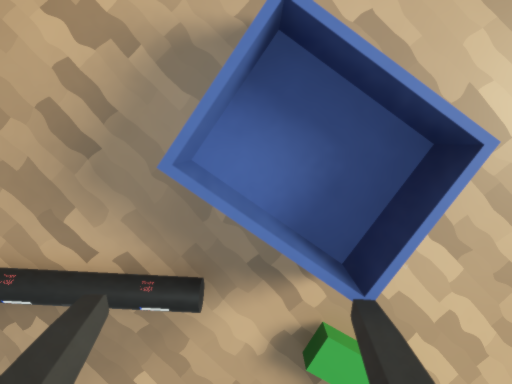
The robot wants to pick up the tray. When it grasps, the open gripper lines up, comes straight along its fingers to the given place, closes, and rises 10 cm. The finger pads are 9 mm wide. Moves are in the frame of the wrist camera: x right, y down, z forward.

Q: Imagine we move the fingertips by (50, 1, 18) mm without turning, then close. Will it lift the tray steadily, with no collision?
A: No.
